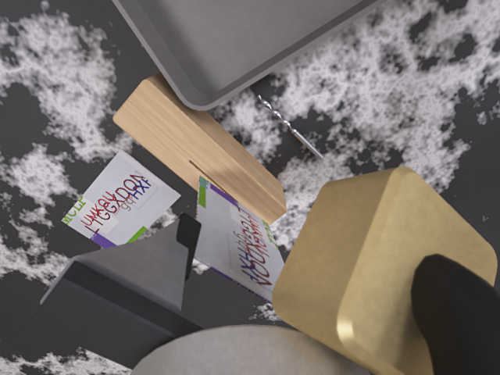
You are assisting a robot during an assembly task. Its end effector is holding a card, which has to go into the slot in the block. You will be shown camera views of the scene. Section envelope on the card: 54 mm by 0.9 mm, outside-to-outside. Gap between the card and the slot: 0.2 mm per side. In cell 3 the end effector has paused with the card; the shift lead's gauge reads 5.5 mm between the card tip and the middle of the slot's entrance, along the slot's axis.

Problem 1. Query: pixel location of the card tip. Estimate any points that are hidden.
(235, 200)

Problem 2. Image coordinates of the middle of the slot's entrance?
(222, 189)

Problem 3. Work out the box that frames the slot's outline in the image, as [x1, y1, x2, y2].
[189, 161, 252, 215]

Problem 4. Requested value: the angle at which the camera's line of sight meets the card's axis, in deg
23

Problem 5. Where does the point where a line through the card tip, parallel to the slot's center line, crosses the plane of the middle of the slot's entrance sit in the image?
(235, 196)

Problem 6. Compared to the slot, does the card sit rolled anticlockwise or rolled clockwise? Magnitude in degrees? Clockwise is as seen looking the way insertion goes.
6 degrees anticlockwise

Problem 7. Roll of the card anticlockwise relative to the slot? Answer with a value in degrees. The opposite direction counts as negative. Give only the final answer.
6

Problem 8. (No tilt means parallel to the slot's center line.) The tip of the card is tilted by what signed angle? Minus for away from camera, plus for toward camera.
-8°

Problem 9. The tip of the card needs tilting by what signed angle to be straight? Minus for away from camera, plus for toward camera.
+8°

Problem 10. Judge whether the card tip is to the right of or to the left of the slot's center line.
Right

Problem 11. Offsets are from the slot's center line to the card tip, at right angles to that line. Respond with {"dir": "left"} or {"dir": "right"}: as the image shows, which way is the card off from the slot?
{"dir": "right"}

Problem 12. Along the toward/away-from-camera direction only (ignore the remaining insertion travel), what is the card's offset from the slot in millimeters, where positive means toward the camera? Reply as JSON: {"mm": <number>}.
{"mm": -3.9}

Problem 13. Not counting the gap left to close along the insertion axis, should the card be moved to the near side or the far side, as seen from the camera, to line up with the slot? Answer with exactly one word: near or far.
near

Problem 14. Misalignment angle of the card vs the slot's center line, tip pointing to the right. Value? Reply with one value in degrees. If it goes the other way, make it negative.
-6

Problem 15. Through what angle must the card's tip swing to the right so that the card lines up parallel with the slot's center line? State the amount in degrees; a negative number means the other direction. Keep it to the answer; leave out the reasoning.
6
